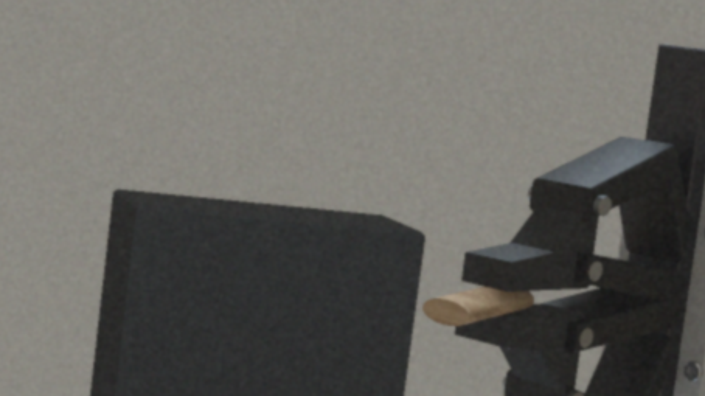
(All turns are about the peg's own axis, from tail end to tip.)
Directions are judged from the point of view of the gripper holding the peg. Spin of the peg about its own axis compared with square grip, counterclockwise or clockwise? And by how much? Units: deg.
4° counterclockwise
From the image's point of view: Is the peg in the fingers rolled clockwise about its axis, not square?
yes
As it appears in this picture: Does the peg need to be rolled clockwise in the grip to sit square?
no
